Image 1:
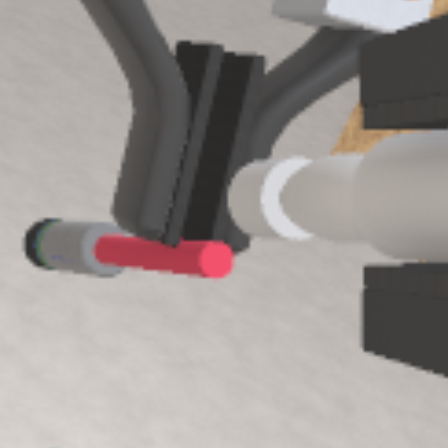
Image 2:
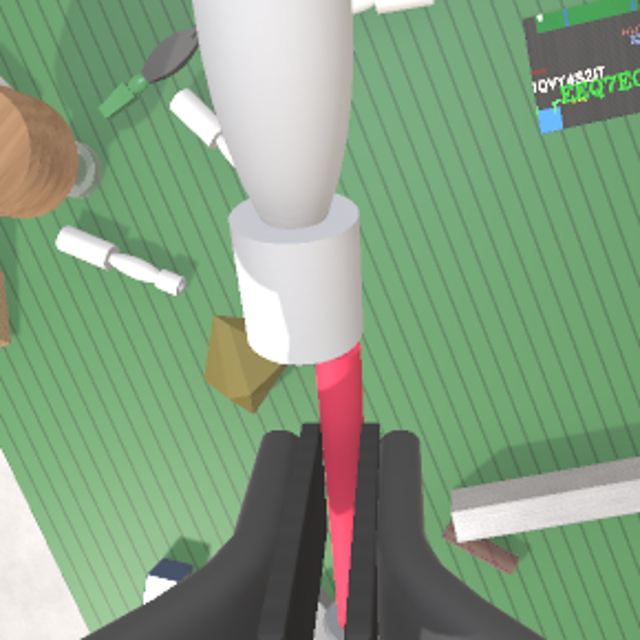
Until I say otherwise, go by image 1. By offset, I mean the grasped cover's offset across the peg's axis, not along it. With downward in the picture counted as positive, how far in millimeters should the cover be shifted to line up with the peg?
+8.7 mm
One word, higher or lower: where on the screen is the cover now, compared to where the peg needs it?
higher
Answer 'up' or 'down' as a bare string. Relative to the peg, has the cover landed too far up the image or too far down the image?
up
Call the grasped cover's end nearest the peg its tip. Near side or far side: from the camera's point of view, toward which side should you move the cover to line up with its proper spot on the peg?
Near side
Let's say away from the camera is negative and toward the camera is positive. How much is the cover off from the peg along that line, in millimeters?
-3.2 mm
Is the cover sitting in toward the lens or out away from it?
out
